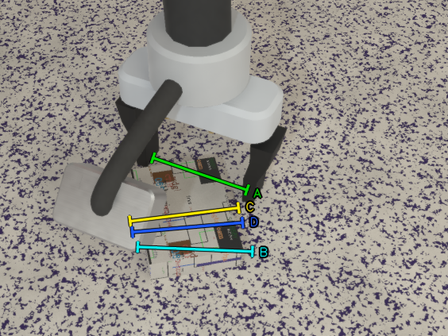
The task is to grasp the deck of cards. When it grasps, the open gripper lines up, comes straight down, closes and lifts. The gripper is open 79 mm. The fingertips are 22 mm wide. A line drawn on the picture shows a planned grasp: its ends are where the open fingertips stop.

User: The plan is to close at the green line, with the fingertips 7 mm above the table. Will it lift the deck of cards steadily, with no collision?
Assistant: No
